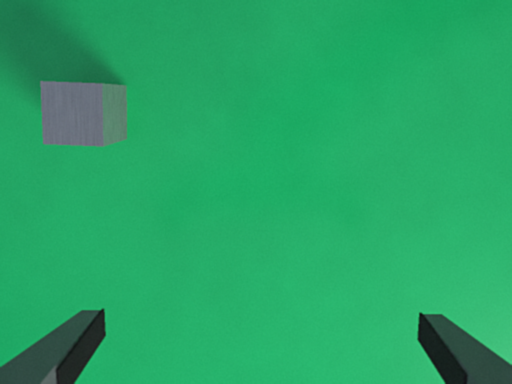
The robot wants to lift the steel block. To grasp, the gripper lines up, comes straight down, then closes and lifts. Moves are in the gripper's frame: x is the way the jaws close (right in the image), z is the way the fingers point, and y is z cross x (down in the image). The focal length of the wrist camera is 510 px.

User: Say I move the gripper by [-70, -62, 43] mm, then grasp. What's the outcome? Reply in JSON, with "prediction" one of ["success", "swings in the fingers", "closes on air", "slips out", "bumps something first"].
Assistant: {"prediction": "success"}

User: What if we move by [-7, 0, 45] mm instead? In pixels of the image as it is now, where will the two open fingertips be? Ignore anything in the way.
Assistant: [121, 273] and [367, 275]

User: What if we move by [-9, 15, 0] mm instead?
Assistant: [81, 364] and [388, 369]

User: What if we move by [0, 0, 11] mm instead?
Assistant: [115, 308] and [408, 311]
